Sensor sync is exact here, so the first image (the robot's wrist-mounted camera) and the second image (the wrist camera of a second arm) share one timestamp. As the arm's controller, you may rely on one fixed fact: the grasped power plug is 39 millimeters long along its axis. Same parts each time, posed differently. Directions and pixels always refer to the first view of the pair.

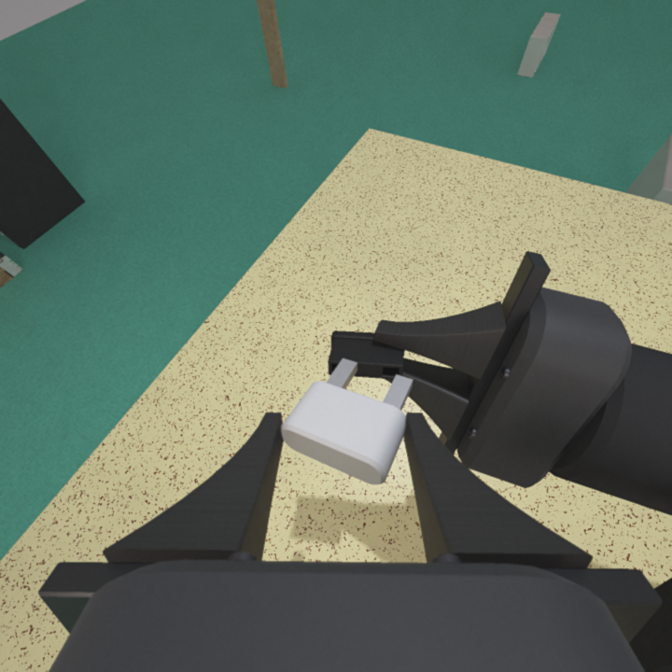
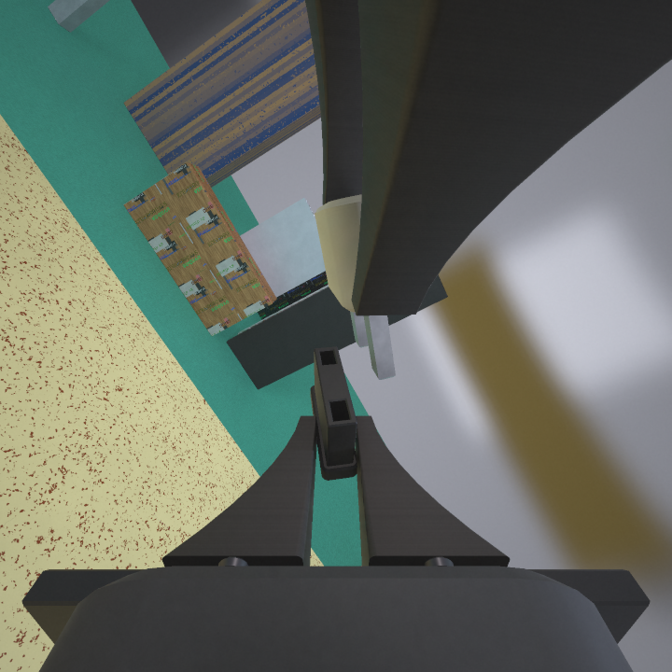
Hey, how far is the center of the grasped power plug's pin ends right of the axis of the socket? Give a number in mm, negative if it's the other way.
+5

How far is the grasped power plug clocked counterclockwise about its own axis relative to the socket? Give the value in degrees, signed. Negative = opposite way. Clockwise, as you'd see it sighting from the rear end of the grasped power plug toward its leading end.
0

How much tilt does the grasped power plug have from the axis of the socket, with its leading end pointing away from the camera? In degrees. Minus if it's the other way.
-10

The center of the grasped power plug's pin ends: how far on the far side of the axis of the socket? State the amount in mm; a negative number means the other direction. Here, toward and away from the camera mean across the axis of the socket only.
-10
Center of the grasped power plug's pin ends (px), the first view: (376, 371)
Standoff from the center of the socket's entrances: 13 mm

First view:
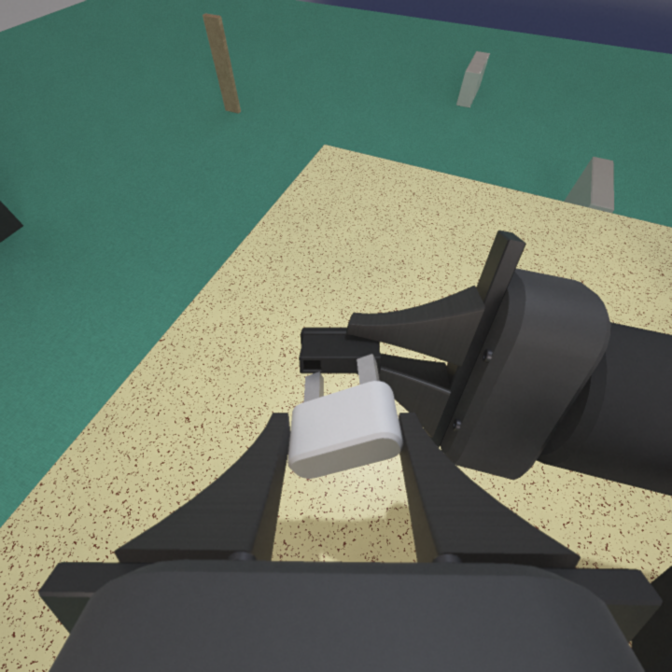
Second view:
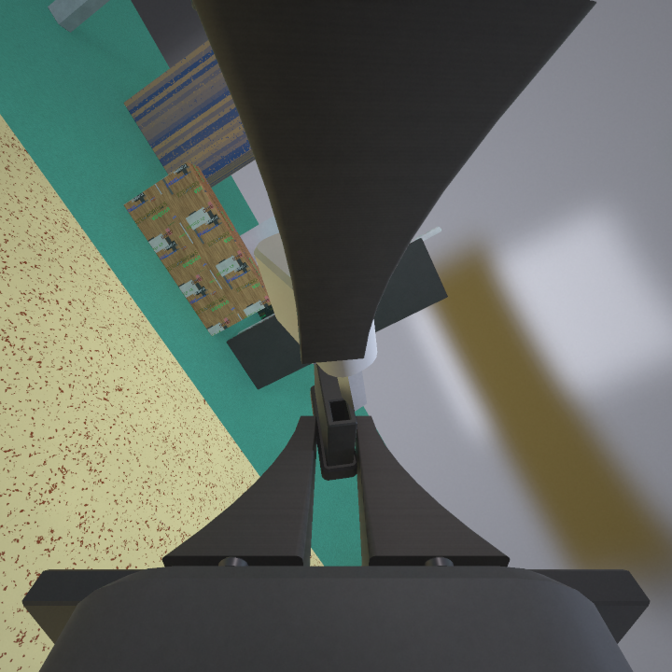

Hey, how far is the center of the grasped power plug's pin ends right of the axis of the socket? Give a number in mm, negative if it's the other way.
0

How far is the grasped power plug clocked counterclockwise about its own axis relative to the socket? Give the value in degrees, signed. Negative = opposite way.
+23

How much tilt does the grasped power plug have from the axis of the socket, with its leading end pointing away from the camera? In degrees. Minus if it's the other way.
-11

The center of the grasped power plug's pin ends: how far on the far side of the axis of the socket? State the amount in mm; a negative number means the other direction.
0
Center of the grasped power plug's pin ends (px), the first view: (340, 368)
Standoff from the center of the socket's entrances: 1 mm

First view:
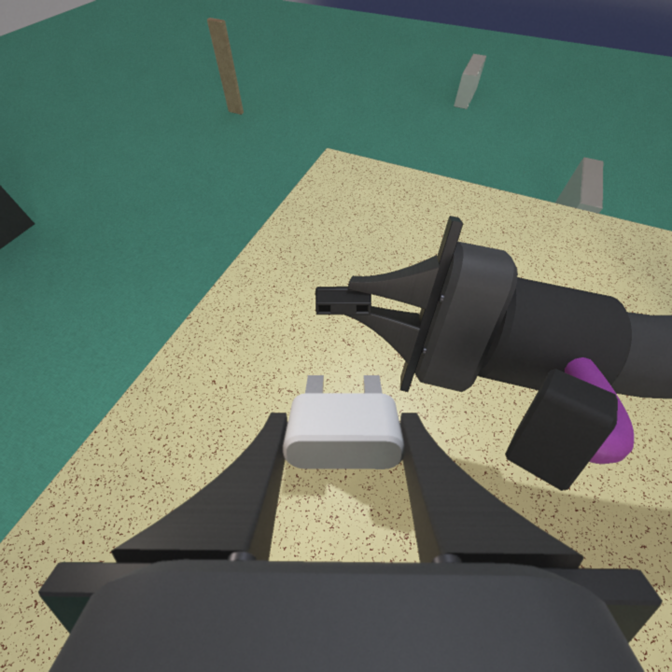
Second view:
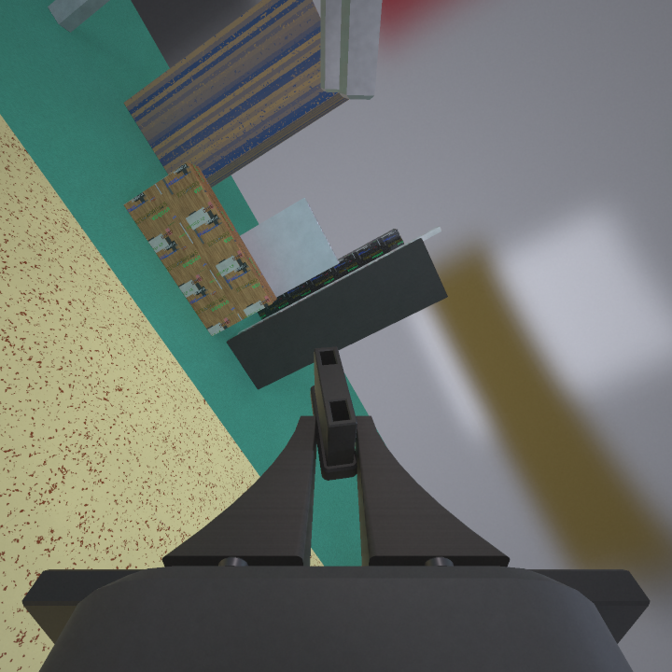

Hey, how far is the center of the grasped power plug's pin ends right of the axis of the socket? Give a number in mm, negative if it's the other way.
0

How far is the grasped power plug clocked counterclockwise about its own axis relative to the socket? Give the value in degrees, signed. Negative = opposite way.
0

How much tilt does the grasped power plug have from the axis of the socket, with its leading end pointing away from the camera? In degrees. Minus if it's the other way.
0

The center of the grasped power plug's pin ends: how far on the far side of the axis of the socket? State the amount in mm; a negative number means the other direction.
0
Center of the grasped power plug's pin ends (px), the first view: (343, 378)
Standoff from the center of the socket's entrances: 69 mm

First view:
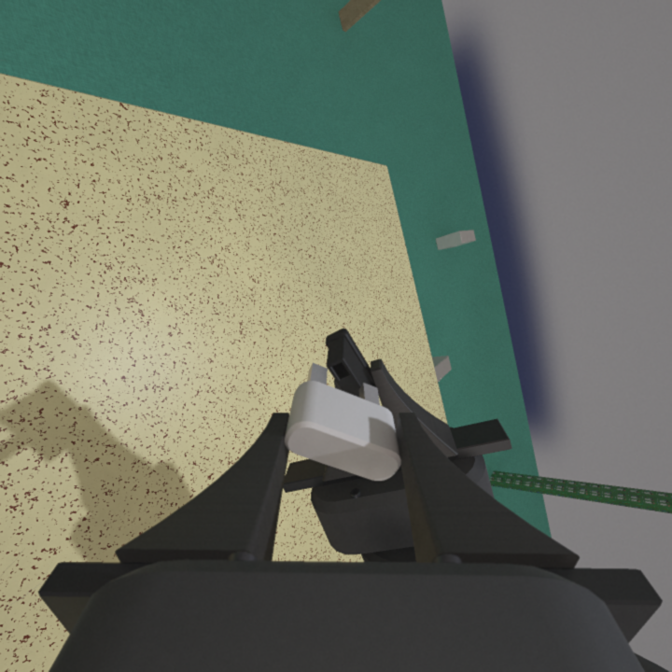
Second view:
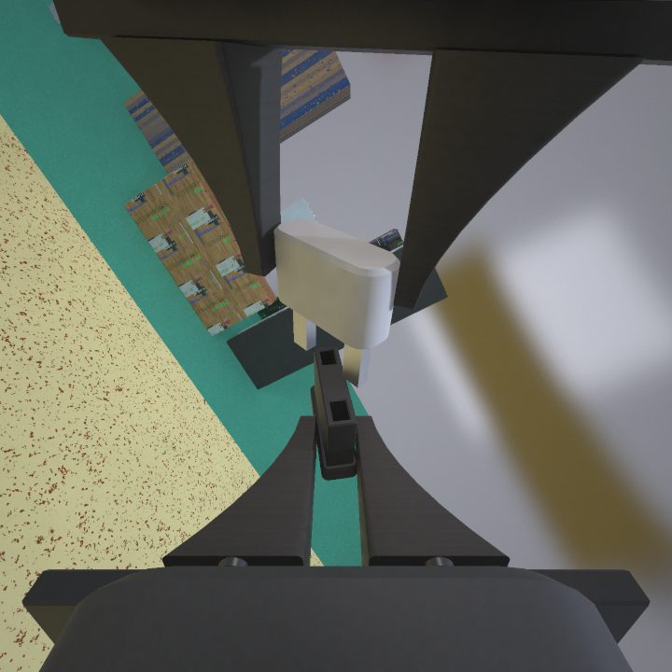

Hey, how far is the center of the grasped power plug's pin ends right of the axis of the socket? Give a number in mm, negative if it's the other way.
-4

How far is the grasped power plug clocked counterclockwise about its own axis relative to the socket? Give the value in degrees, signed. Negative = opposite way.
+36

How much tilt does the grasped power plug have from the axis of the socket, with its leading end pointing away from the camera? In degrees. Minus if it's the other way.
0

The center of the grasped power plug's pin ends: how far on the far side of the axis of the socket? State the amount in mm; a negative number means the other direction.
-7
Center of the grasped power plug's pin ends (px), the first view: (343, 378)
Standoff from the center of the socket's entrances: 1 mm

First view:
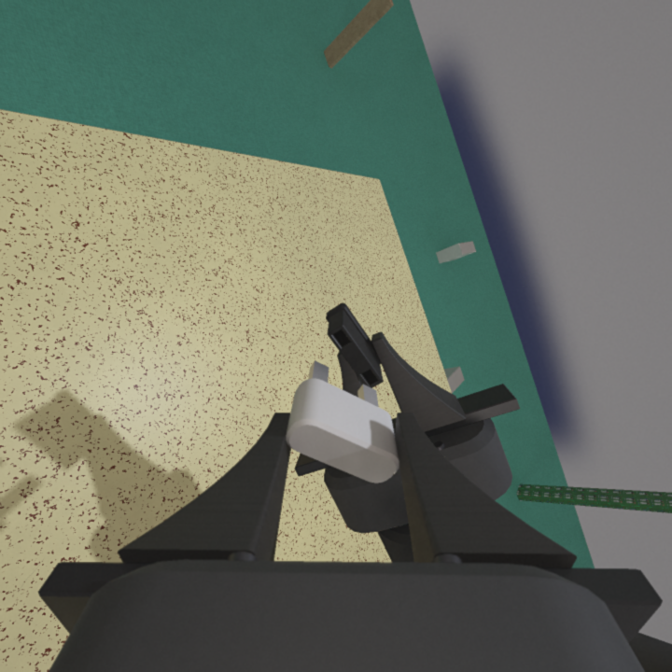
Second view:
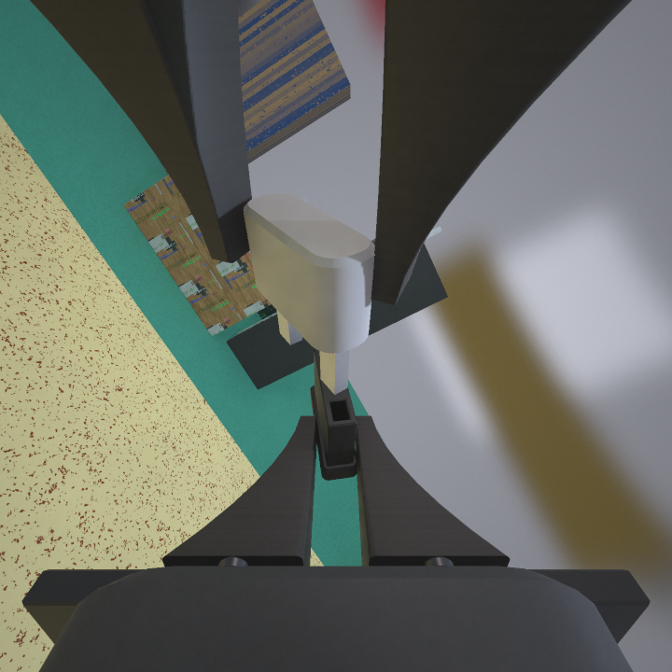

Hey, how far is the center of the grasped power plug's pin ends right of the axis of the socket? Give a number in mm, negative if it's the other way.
-5

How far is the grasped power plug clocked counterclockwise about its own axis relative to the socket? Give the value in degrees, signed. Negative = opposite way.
+26

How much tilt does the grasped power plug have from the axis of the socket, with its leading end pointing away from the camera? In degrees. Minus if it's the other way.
-4

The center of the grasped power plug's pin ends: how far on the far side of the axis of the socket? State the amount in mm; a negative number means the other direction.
+4
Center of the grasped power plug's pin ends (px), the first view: (343, 378)
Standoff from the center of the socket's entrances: 9 mm

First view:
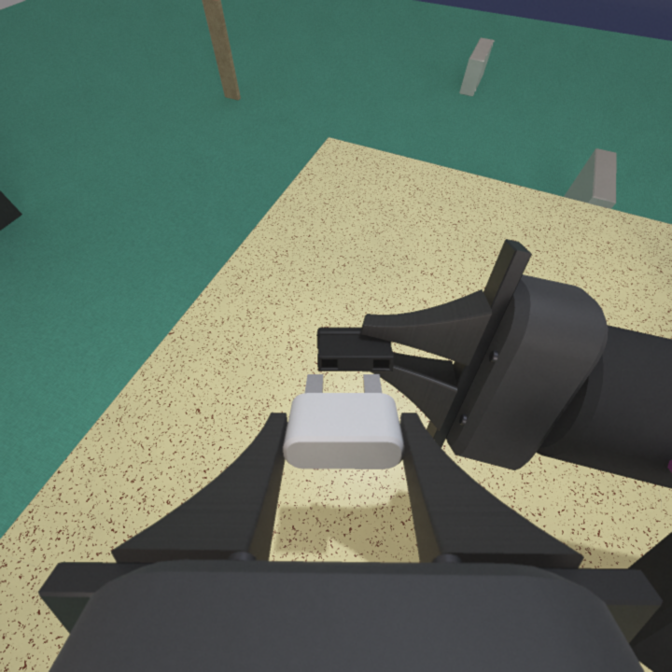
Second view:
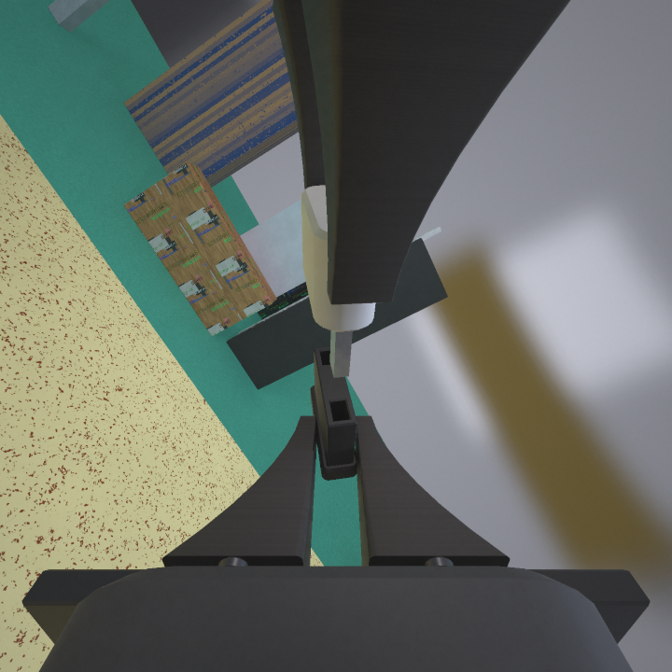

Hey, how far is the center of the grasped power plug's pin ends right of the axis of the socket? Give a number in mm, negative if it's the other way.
-5

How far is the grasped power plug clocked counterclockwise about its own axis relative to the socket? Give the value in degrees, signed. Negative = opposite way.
0

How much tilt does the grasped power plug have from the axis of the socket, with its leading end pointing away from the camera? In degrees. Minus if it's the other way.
0

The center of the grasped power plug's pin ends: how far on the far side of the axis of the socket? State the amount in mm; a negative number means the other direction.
-1
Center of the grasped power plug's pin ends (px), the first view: (343, 377)
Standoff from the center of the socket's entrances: 10 mm
